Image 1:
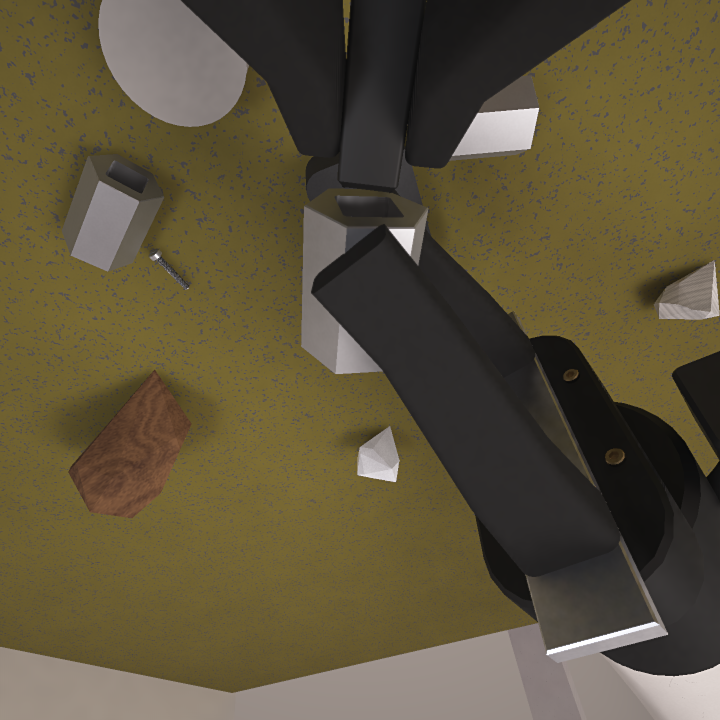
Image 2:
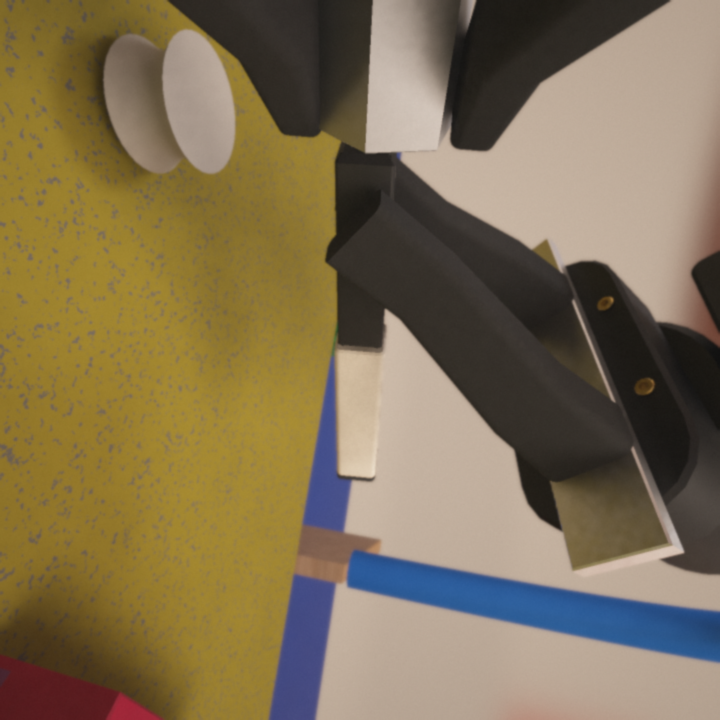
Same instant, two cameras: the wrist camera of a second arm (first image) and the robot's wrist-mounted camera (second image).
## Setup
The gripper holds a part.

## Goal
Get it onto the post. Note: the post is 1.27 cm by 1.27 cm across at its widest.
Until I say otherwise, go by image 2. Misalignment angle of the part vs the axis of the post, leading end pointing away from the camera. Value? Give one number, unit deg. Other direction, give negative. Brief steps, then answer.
Leading end at [386, 128]
10 mm back along its center line: [391, 73]
If it were straight, that would be at [389, 72]
The difference has a component of 0.3 px closer to the camera
At about 1.43 px/mm, that's 0.3 / 1.43 = 0.2 mm
Its tail end leans asin(0.2 / 10) = 1° that way, so its leading end points farther from the camera
=> 1
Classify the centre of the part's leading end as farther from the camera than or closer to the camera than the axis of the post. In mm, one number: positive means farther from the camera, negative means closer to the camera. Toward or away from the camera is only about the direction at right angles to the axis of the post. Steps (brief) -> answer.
Image 2: leading end at [386, 128], post at [367, 145]
Image 1: leading end at [368, 206], post at [367, 182]
Let g be the gap along the axis, d the offset away from image 2's camera, and s the offset to the right in image 2
s ≈ 3.8 mm
In image 2 it looks 3.1 mm out along the axis: 0.94 g + 0.35 d - 0.01 s = 3.1
In image 1 it looks 0.8 mm across the axis (right is positive): -1.0 d - 0.03 s = 0.8
Solving: g = 3.7 mm, d = -0.9 mm
=> -0.9
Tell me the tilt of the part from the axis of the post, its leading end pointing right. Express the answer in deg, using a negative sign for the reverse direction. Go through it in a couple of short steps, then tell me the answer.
Leading end at [386, 128]
10 mm back along its center line: [391, 73]
If it were straight, that would be at [389, 72]
The difference has a component of 1.2 px right
At about 5.28 px/mm, that's 1.2 / 5.28 = 0.2 mm
Its tail end leans asin(0.2 / 10) = 1° that way, so its leading end points left
=> -1
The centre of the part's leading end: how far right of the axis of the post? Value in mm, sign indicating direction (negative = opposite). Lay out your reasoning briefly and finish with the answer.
Leading end at [386, 128], post at [367, 145]
Gap along the axis ≈ 3.7 mm
Pushed straight on, it lands at [385, 147]
Its miss has a component of 18.1 px right
Scale that way ≈ 4.74 px/mm
Offset = 18.1 / 4.74 = 3.8 mm
=> 3.8
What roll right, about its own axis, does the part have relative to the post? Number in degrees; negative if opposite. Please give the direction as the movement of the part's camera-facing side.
-13
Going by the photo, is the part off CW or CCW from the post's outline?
It's off 13° CW.
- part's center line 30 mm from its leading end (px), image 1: [356, 323]
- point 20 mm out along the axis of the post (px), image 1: [357, 265]
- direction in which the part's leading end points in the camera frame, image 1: [0.09, -0.80, -0.59]
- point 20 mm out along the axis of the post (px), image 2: [371, 31]
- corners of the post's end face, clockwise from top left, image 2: [345, 134], [393, 137], [391, 156], [339, 153]
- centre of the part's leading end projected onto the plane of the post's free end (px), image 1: [370, 188]
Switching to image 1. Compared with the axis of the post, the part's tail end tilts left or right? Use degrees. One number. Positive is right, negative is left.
1
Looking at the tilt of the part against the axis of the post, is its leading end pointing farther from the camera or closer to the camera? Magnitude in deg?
farther, 1 degree
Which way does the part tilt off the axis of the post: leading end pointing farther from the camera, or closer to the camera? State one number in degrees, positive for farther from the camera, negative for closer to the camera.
1
